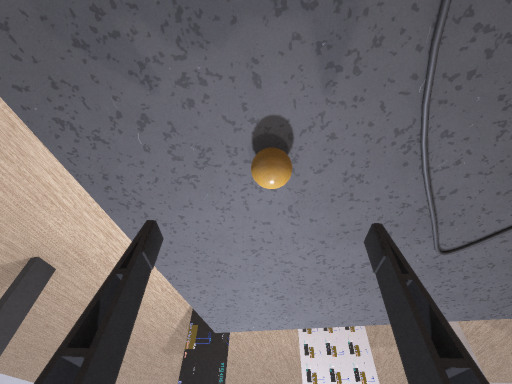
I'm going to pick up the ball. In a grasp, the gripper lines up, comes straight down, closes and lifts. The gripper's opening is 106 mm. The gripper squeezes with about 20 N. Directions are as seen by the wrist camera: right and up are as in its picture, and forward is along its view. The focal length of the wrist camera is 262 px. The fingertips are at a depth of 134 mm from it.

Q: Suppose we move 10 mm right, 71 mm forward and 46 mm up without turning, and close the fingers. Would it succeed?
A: Yes.

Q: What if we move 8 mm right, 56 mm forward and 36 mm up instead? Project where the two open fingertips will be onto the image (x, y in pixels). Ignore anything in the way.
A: [199, 168] and [345, 170]

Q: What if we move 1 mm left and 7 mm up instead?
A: [157, 216] and [365, 219]

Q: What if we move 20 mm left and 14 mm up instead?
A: [121, 202] and [328, 204]

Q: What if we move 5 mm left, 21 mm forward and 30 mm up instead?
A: [164, 173] and [343, 175]
